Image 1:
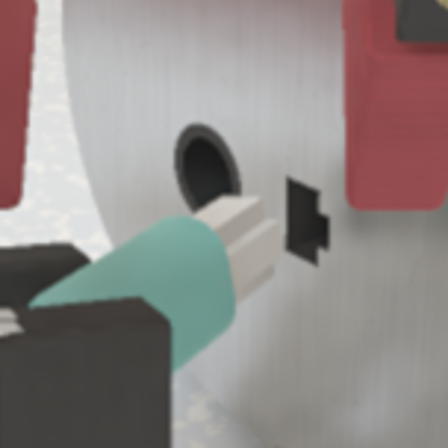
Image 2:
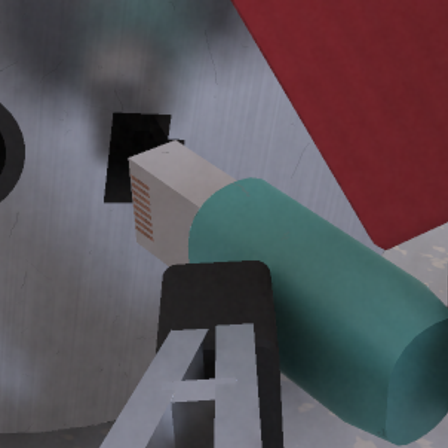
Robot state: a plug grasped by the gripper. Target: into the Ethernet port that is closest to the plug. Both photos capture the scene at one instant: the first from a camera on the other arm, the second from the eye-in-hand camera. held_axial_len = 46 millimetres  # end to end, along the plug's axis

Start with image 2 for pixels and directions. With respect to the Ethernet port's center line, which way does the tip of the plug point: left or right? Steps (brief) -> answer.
Tip at (154, 190)
30 mm back along its center line: (319, 307)
If it were straight, that would be at (230, 327)
The difference has a component of 89.2 px right
At about 9.66 px/mm, that's 89.2 / 9.66 = 9.2 mm
Its rear end leans asin(9.2 / 30) = 18° that way, so its tip points left
Answer: Left
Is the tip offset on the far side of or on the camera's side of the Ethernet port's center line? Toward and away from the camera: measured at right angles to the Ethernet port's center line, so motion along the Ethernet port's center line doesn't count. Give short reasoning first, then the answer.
Image 2: tip at (154, 190), Ethernet port at (137, 159)
Image 1: tip at (249, 235), Ethernet port at (302, 221)
Let g be the gap along the axis, d the offset away from image 2's camera, and s the offset to the right in image 2
s ≈ 0.0 mm
In image 2 it looks 4.2 mm out along the axis: 0.49 g + 0.87 d = 4.2
In image 1 it looks 7.8 mm out along the axis: 0.78 g - 0.62 s = 7.8
Solving: g = 10.0 mm, d = -0.8 mm
Answer: Camera's side
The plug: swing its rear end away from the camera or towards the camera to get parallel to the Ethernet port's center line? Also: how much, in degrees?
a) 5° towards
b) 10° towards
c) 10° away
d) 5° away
b
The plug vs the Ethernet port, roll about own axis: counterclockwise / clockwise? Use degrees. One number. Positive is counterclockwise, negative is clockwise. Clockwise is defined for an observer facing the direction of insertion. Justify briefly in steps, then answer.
Across its tip, its midline runs from (123, 203) to (184, 178)
Matched to the Ethernet port, that would run from (123, 196) to (184, 185)
So it's rolled about 12° counterclockwise
Answer: 12
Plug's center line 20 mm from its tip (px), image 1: (173, 289)
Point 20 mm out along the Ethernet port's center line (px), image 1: (195, 261)
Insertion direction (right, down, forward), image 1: [0.74, -0.27, 0.62]
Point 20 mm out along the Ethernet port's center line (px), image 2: (180, 237)
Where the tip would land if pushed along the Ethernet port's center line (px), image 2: (134, 154)
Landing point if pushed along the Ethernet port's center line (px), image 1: (300, 216)
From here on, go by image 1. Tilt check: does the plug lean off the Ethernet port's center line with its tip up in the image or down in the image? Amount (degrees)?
Up, 9°
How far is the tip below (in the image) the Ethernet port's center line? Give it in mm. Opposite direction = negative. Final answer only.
-0.8
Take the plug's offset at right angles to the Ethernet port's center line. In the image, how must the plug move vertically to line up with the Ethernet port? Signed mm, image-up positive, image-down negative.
-0.8 mm
